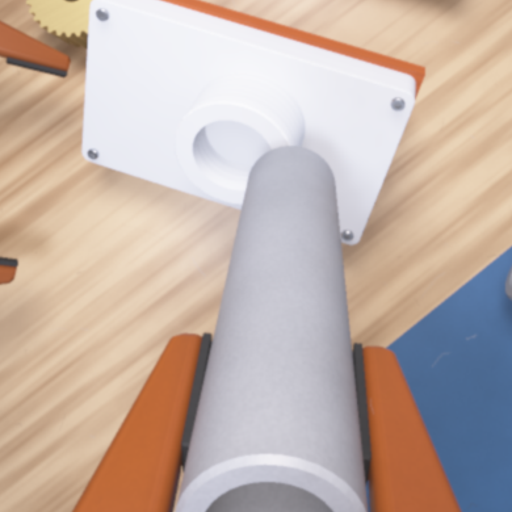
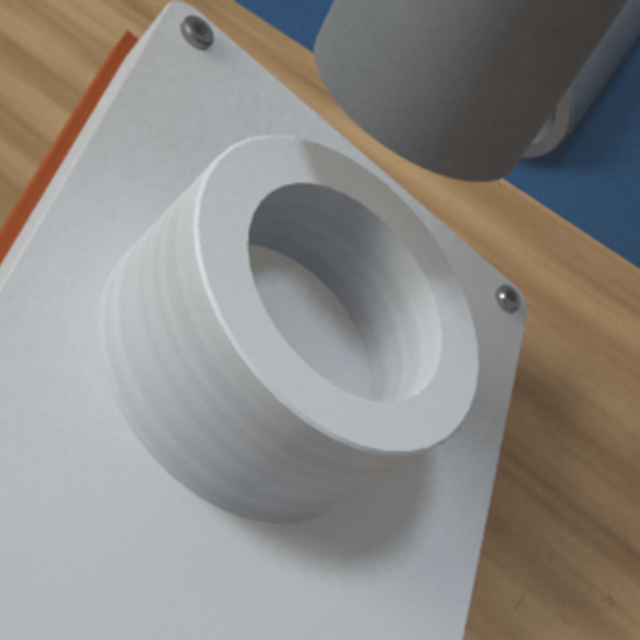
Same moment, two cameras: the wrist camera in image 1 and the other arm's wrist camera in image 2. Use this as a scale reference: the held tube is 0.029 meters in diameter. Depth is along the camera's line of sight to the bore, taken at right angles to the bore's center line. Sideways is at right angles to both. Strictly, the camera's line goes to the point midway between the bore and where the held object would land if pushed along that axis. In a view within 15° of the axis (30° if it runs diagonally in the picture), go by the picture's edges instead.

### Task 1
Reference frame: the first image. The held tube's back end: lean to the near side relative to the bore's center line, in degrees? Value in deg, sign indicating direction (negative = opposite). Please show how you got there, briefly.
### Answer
If it were straight, the held tube would be seen about 40° from end-on
It's seen about 26° from end-on
Its back end leans 40 - 26 = 14° to the near side, so its tip points to the far side
Answer: 14
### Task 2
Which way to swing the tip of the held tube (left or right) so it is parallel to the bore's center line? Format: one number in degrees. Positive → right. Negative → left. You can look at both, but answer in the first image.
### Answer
5
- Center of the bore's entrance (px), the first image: (232, 156)
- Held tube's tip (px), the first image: (291, 186)
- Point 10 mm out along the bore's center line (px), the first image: (224, 173)
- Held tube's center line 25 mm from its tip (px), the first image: (289, 225)
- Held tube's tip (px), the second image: (420, 98)
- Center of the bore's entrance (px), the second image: (350, 291)
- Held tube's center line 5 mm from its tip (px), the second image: (439, 65)
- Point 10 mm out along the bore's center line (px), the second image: (403, 249)
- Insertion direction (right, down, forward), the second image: [-0.66, 0.34, 0.67]
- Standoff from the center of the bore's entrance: 12.1 mm
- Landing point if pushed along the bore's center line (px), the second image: (361, 153)
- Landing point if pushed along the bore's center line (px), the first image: (298, 165)
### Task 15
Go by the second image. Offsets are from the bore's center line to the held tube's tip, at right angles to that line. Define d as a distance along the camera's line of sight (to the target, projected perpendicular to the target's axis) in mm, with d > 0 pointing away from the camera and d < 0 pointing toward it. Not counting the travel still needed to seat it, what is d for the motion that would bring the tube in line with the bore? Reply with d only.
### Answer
-20.0
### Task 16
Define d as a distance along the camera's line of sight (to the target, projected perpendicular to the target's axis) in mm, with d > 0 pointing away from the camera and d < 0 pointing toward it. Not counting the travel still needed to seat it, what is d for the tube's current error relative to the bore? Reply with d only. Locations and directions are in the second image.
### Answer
20.0
